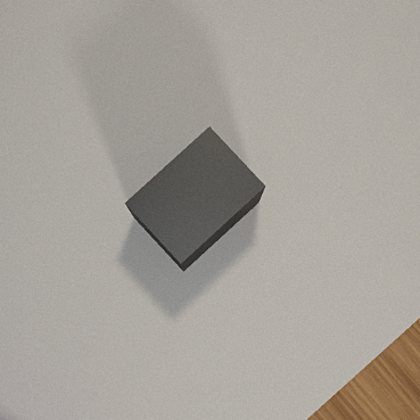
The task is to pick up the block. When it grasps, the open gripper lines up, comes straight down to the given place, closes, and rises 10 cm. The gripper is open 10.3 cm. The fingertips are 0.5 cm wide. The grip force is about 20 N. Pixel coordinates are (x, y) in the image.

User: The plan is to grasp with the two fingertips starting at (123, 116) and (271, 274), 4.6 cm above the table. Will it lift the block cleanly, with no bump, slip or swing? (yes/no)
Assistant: yes
